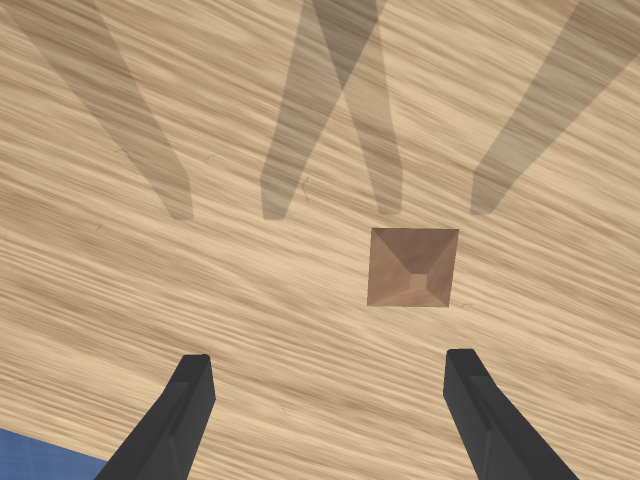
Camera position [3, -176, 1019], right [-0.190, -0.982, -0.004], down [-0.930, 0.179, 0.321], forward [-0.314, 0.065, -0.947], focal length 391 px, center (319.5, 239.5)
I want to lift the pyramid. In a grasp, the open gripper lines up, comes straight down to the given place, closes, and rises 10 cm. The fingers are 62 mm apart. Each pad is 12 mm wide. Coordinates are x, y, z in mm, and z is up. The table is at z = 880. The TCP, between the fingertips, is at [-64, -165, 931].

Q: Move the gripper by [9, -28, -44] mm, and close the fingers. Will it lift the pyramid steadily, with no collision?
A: No.
